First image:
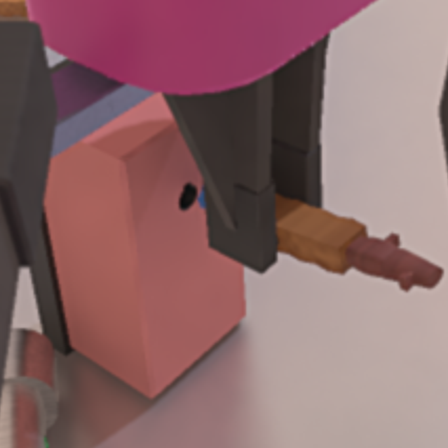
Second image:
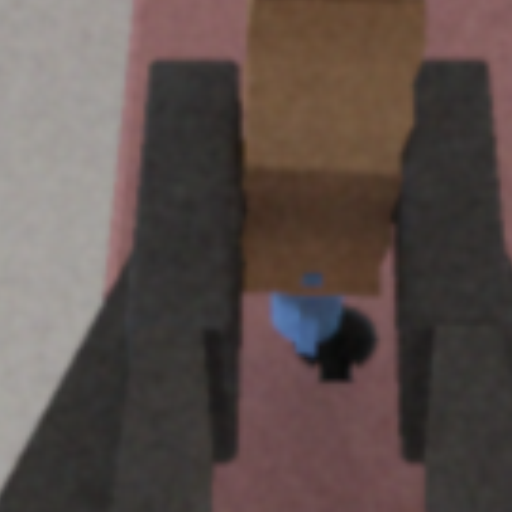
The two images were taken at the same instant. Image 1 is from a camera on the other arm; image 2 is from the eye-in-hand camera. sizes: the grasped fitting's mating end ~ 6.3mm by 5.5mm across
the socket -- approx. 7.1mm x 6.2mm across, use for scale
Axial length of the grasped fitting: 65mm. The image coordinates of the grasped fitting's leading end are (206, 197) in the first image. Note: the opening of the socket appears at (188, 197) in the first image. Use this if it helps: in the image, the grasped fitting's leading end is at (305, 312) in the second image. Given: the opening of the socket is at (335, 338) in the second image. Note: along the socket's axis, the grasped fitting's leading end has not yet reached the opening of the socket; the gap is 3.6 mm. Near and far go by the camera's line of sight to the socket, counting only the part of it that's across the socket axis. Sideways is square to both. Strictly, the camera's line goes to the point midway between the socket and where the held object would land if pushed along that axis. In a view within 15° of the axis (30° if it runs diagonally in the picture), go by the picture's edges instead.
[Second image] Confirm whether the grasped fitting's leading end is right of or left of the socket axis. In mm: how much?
2 mm left

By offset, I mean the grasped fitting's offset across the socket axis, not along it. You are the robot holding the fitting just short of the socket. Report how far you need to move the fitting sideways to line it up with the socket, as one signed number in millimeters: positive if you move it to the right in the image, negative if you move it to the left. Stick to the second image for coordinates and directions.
+2 mm
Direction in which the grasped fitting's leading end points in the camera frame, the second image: [-0.05, 0.51, 0.86]
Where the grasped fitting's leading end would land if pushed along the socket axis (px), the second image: (305, 340)
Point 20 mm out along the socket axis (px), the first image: (253, 229)
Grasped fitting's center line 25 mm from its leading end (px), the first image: (283, 225)
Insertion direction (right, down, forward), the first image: [-0.77, -0.31, 0.56]
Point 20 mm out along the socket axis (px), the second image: (337, 172)
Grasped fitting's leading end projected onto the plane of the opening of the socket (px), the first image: (194, 192)

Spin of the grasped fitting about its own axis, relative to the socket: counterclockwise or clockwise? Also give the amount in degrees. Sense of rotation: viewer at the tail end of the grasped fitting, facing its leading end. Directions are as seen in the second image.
0 degrees

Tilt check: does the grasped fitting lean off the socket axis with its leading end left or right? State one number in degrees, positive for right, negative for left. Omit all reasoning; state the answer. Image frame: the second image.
-3

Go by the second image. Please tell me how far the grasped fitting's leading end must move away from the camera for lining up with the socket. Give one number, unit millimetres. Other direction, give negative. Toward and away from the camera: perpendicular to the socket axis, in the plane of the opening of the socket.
0

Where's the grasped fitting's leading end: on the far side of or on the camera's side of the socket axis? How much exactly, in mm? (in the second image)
0 mm
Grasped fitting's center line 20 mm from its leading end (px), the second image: (317, 181)

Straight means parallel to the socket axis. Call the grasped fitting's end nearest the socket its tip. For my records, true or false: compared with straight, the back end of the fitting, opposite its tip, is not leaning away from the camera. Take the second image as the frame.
True

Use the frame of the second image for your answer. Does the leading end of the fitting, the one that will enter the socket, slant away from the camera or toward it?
away

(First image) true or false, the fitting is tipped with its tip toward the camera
false

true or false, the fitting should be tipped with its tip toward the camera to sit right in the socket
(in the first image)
true
